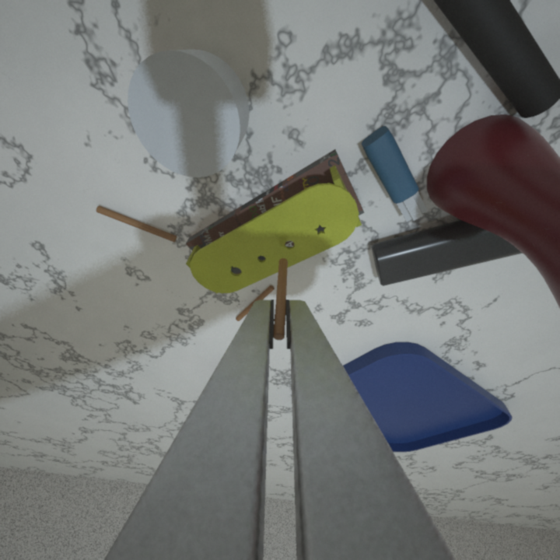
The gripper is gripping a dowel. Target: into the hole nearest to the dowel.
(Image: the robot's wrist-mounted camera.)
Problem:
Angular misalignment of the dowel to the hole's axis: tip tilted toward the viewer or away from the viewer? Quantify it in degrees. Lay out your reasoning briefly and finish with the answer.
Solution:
Tip at [283, 261]
30 mm back along its center line: [280, 302]
If it were straight, that would be at [280, 302]
The difference has a component of 0.0 px toward the viewer
At about 1.62 px/mm, that's 0.0 / 1.62 = 0.0 mm
Its back end leans asin(0.0 / 30) = 0° that way
Final answer: 0°
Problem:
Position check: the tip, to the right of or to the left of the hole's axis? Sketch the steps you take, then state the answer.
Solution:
Tip at [283, 261], hole at [289, 245]
Gap along the axis ≈ 12.2 mm
Pushed straight in, it lands at [284, 247]
Its miss has a component of 5.4 px to the left
Scale that way ≈ 1.82 px/mm
Offset = 5.4 / 1.82 = 3.0 mm
Final answer: left
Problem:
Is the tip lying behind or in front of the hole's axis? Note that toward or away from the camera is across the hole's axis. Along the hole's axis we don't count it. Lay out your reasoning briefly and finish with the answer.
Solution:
Tip at [283, 261], hole at [289, 245]
Gap along the axis ≈ 12.2 mm
Pushed straight in, it lands at [284, 247]
Its miss has a component of 3.0 px away from the viewer
Scale that way ≈ 1.53 px/mm
Offset = 3.0 / 1.53 = 2.0 mm
Final answer: behind
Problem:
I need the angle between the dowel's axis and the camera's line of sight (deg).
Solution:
37
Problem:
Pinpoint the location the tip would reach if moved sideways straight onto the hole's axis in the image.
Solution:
[289, 258]
